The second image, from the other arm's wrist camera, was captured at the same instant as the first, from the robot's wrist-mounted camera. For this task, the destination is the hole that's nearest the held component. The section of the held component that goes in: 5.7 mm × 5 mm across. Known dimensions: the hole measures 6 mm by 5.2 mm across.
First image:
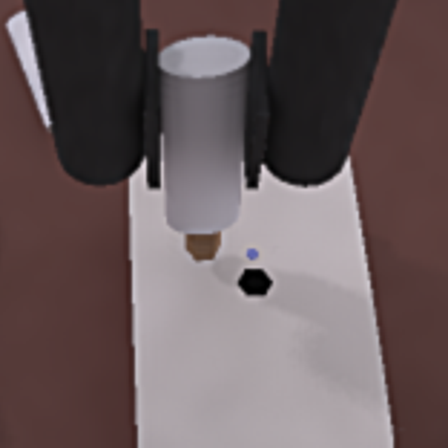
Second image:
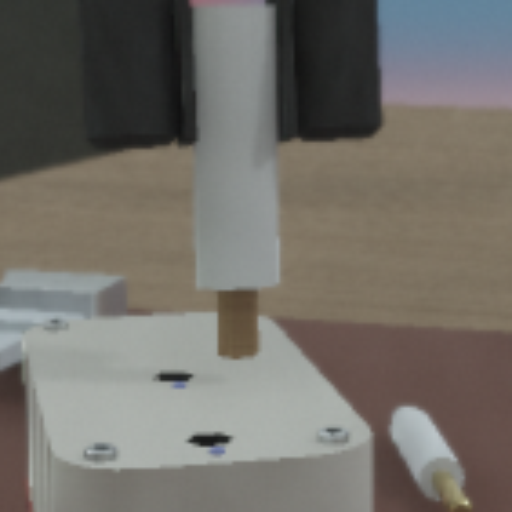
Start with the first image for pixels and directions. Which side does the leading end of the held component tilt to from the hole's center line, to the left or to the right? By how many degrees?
0°

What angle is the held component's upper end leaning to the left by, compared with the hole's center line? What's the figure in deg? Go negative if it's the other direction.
0

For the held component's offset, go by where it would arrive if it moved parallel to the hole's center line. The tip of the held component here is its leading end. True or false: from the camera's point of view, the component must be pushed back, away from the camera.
False

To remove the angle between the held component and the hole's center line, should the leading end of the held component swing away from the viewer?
No

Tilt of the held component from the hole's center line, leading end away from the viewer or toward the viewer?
Away
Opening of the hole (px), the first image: (255, 282)
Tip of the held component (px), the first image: (202, 247)
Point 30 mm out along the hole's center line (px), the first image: (267, 170)
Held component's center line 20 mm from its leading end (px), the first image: (203, 177)
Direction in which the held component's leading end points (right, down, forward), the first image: [0.02, 0.36, 0.93]
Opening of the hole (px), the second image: (173, 376)
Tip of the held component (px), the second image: (238, 354)
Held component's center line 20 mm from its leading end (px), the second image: (236, 207)
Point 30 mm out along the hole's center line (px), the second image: (167, 158)
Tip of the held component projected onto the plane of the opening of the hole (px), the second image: (239, 381)
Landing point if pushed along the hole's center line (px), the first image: (202, 260)

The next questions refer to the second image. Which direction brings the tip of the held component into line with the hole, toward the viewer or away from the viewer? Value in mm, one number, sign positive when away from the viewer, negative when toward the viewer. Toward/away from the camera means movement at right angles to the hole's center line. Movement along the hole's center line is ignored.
3.4
